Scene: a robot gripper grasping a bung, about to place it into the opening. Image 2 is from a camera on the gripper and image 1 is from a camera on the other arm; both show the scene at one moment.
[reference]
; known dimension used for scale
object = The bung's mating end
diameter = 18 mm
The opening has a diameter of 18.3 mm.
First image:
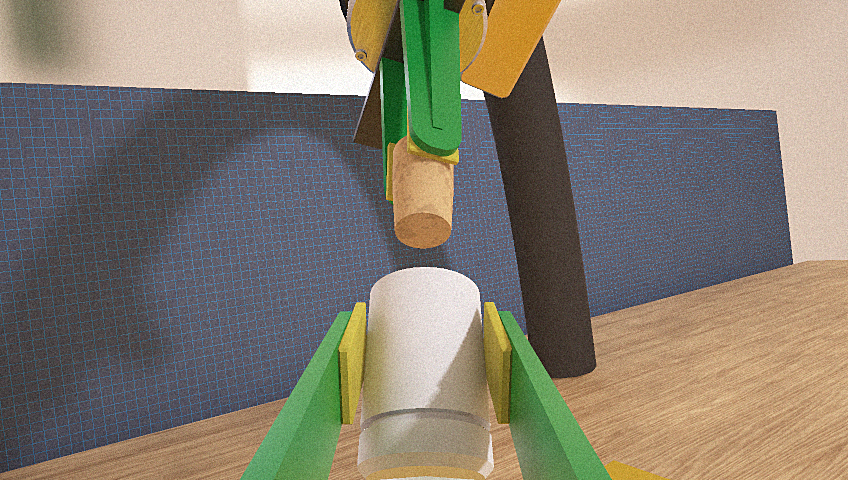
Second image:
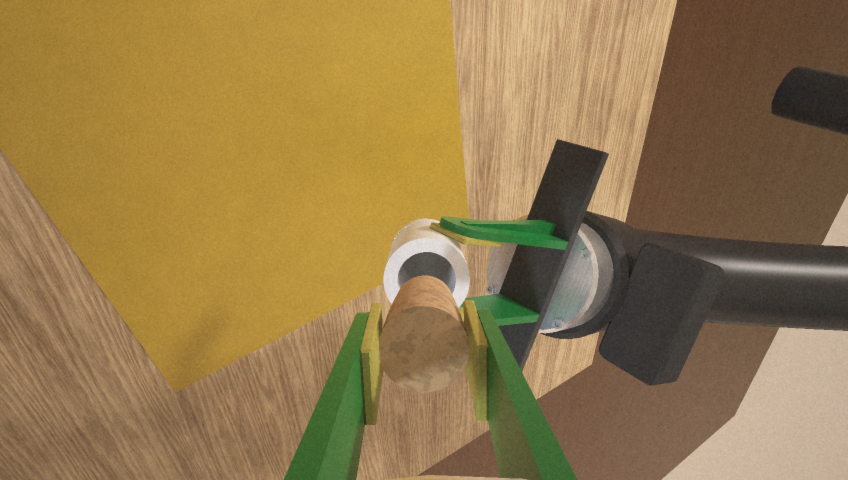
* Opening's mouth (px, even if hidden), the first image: (424, 297)
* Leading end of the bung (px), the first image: (422, 231)
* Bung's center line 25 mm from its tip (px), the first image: (423, 168)
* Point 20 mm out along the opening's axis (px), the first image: (424, 234)
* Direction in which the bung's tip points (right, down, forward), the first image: [0.00, 0.79, -0.62]
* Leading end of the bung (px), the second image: (424, 303)
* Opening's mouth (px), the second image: (426, 280)
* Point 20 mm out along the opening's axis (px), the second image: (427, 300)
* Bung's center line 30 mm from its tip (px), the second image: (423, 348)
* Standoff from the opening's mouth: 21.5 mm
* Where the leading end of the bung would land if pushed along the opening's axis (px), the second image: (424, 281)
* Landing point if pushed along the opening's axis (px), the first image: (423, 299)
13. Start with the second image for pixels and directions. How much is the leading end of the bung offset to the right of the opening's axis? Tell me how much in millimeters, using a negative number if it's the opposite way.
-0.8
